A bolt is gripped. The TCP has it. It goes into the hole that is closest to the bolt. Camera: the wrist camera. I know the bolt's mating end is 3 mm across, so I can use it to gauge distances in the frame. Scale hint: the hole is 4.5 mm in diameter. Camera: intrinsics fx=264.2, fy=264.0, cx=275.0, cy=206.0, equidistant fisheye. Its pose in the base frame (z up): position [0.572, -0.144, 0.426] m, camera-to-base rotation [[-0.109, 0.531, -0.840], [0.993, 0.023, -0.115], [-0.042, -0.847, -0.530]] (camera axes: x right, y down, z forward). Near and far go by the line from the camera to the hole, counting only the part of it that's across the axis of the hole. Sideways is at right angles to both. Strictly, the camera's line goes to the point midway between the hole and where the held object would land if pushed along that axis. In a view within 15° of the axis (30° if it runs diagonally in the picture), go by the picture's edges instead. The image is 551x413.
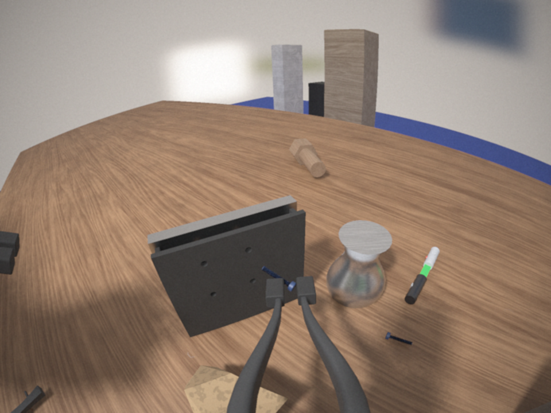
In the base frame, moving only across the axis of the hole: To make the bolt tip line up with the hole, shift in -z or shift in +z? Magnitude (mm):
+z, 1.7 mm
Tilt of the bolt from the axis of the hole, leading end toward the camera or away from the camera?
Toward
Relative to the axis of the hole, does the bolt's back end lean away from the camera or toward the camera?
Away
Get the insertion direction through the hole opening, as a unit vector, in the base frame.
[-0.85, -0.52, 0.00]
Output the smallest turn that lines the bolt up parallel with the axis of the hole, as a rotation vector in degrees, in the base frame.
[6, -10, -29]
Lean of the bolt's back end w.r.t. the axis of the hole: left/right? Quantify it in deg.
Right, 24°
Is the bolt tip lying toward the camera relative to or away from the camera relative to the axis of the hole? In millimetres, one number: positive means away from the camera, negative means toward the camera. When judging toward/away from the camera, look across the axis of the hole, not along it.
+2.4
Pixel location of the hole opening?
(248, 250)
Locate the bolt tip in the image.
(263, 268)
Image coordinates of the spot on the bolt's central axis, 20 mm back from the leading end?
(292, 286)
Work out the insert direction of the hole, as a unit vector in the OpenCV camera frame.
[-0.42, -0.46, 0.78]
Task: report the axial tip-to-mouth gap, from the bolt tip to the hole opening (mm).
17.0 mm
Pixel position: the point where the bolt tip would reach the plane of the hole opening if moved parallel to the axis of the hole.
(252, 250)
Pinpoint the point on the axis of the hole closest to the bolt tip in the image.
(258, 267)
